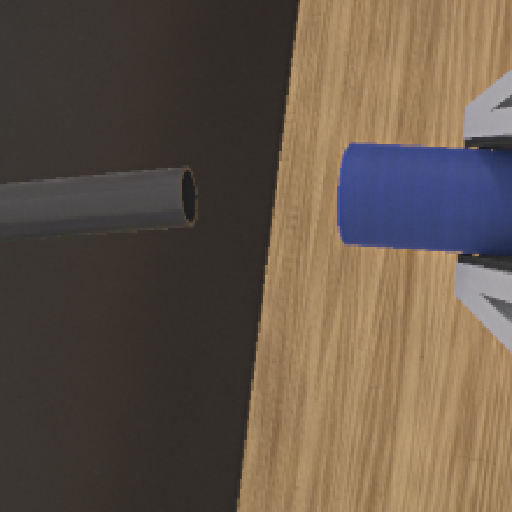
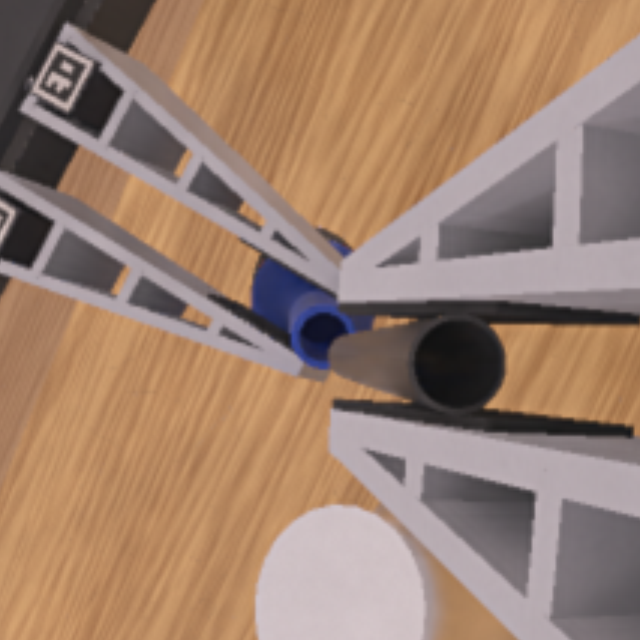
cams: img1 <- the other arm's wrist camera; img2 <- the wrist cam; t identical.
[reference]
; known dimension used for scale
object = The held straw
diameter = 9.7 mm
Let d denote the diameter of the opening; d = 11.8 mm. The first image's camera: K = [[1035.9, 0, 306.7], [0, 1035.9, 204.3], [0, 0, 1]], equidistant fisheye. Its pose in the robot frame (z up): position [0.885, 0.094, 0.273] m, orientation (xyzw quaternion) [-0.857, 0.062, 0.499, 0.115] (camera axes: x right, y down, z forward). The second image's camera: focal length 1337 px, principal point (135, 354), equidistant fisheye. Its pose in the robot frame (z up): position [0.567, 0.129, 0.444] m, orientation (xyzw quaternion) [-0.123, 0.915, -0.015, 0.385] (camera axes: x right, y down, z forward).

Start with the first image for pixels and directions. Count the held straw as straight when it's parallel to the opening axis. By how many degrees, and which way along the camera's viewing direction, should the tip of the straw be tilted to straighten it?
4.2° toward the camera
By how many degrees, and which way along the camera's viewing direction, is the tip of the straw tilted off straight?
4.2° away from the camera
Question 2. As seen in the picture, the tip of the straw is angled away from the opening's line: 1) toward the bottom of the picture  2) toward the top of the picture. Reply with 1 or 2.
2
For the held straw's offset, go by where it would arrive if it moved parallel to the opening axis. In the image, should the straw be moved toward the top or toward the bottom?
Top
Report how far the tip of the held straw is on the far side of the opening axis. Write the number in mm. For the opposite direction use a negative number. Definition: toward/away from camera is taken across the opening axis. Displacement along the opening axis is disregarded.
4.3
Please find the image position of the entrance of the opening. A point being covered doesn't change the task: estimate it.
(347, 193)
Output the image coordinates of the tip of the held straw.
(189, 196)
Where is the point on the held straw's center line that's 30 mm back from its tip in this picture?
(19, 210)
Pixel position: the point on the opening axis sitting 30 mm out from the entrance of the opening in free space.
(159, 182)
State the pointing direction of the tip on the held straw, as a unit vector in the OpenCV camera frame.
[0.98, -0.08, -0.16]
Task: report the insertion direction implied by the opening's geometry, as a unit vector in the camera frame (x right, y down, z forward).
[0.97, 0.06, -0.23]
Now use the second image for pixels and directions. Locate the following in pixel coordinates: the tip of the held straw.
(350, 356)
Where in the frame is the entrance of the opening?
(323, 337)
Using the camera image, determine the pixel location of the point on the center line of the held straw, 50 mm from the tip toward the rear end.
(368, 358)
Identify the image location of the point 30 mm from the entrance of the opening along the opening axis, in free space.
(329, 357)
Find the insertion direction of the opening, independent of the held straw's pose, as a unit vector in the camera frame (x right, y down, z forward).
[0.10, -0.16, 0.98]
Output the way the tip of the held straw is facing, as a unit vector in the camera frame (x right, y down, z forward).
[0.10, 0.00, 1.00]
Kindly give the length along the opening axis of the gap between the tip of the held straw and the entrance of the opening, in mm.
26.5 mm
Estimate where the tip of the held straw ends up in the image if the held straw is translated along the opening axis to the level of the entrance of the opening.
(343, 338)
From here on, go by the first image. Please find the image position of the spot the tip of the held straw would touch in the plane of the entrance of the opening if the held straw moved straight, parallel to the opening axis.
(352, 206)
